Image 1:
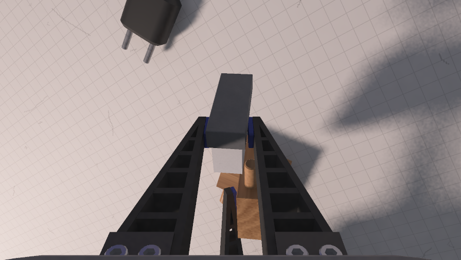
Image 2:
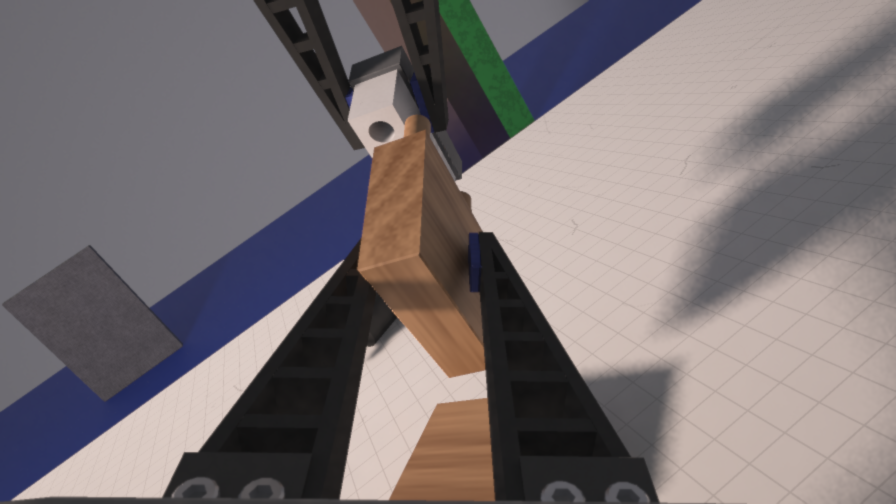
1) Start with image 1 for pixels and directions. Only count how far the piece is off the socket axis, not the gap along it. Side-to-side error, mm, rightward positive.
10.5 mm
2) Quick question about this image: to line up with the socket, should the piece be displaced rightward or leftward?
It should be displaced leftward.
